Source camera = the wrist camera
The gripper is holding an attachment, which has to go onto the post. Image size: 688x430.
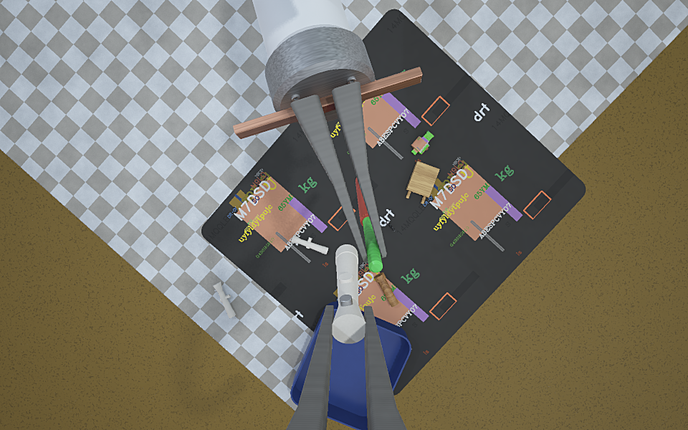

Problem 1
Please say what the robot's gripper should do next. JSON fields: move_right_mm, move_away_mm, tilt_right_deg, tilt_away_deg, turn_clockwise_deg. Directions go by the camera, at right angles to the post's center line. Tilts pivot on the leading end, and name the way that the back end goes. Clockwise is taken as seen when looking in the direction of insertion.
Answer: {"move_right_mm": 14.3, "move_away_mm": 9.8, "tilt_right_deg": 0, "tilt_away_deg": 0, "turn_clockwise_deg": 0}

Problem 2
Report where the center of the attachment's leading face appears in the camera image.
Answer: (346, 254)

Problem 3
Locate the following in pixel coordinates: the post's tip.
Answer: (375, 267)

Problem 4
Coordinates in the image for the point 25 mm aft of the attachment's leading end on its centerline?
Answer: (347, 280)

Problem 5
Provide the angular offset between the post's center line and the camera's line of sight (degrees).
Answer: 30

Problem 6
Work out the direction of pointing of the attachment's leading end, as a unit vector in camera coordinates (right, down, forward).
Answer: [-0.01, -0.37, 0.93]

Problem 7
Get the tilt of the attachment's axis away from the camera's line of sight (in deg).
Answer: 27

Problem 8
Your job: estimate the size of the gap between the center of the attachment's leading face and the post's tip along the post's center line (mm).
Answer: 0.2

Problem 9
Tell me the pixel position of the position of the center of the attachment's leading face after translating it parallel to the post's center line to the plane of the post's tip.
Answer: (346, 253)

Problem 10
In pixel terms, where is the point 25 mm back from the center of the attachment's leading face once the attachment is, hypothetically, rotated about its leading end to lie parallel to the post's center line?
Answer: (347, 280)
